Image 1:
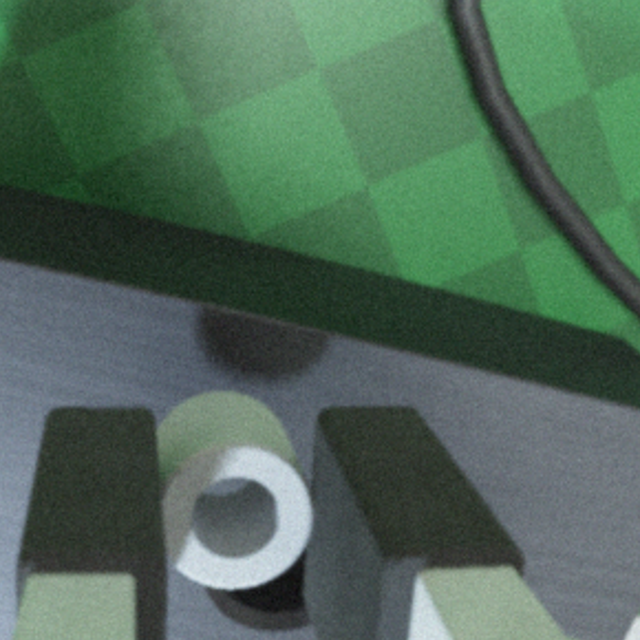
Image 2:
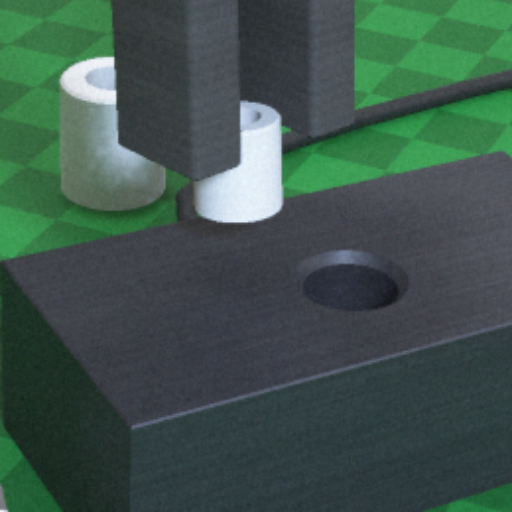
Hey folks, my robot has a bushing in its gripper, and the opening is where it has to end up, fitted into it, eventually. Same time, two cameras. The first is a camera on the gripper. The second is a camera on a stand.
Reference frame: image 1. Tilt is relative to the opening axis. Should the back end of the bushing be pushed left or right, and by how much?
Left, 2°
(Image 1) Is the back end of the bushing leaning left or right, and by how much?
Right, 2°
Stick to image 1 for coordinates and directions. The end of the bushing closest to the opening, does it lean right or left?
It leans left.
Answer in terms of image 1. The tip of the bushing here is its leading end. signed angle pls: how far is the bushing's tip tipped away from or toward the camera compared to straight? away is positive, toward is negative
+6°
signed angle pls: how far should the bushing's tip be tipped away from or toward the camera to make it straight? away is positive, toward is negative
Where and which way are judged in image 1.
-6°
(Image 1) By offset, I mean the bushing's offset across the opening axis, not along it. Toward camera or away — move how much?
21.6 mm away from the camera.
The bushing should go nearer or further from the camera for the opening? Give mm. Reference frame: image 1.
Further, 21.6 mm.
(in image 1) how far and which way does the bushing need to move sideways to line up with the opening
4.7 mm right
